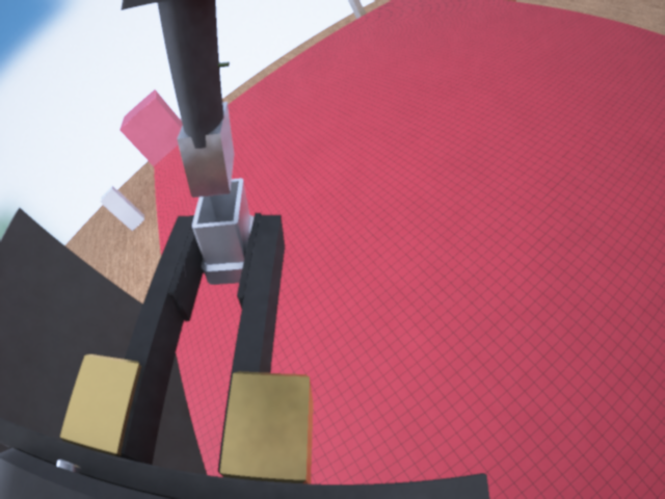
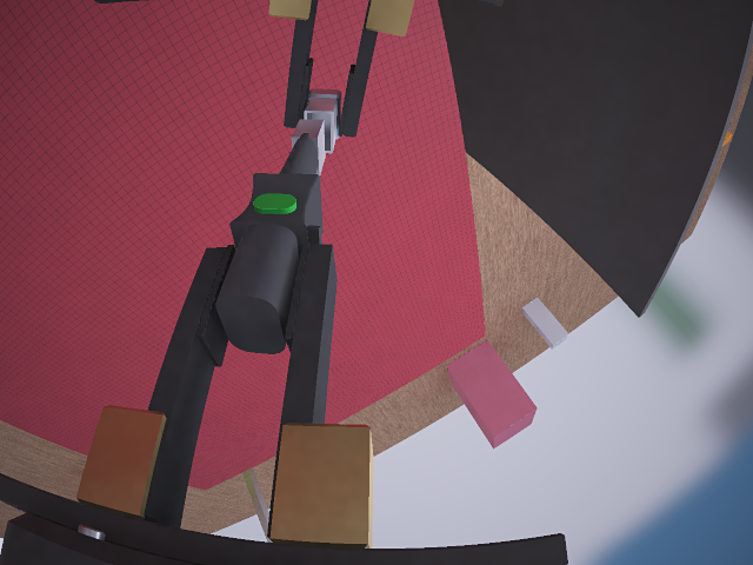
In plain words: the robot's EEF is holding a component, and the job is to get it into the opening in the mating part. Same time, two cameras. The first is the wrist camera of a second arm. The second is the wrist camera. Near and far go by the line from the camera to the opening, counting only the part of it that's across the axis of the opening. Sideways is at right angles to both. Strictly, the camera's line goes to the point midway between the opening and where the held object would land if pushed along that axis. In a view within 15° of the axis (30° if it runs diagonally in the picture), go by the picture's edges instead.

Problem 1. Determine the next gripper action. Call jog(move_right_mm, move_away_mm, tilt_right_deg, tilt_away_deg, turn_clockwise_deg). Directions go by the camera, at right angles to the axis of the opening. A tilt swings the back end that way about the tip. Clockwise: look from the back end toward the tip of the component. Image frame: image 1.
jog(-0.5, 2.7, -2, 0, 3)
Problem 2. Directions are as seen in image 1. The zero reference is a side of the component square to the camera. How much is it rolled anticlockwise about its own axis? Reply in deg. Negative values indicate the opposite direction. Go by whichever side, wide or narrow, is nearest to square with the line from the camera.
-11.9
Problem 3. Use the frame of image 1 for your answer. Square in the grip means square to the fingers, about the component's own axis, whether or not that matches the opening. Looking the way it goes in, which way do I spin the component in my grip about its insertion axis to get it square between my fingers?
Counterclockwise
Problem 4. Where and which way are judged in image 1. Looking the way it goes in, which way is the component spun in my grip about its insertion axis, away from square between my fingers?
Clockwise
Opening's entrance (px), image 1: (218, 201)
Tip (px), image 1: (214, 176)
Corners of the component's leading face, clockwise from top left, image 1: (201, 161), (233, 157), (229, 194), (193, 197)
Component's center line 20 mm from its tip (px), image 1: (201, 106)
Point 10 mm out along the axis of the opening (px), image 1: (211, 172)
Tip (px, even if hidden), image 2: (313, 137)
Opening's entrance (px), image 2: (318, 132)
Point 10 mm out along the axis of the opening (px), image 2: (315, 142)
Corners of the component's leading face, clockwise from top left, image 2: (300, 119), (323, 119), (324, 155), (303, 155)
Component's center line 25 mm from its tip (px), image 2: (301, 169)
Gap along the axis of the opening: 10 mm
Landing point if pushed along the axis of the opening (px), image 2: (316, 127)
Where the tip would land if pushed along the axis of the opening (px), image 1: (221, 206)
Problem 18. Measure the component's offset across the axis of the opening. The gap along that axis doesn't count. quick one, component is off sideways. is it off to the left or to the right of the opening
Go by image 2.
to the left
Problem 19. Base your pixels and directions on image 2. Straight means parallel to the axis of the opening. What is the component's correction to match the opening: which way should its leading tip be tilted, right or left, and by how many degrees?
Left, 1.8 degrees
